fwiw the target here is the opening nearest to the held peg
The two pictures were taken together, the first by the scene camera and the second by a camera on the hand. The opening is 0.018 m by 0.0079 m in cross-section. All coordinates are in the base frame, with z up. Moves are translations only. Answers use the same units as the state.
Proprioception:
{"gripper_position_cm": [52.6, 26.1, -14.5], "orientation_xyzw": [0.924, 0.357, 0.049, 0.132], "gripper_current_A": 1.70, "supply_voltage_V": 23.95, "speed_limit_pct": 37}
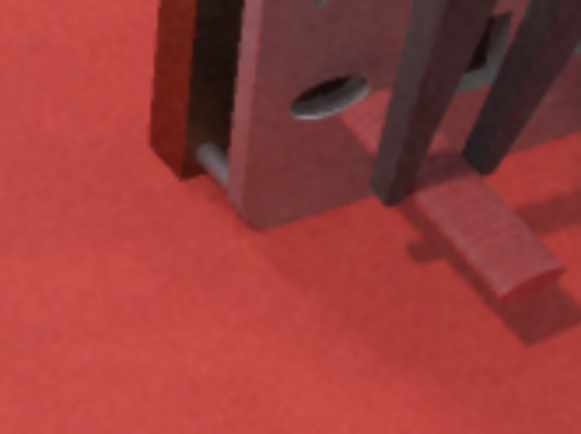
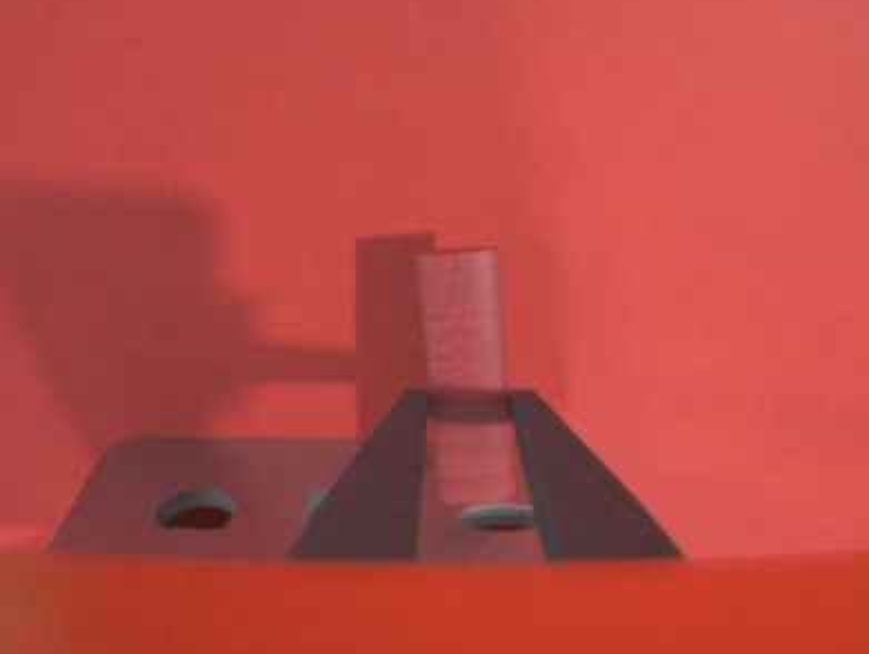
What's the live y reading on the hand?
26.1 cm
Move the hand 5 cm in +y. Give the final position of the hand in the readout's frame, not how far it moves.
[52.6, 31.1, -14.5]
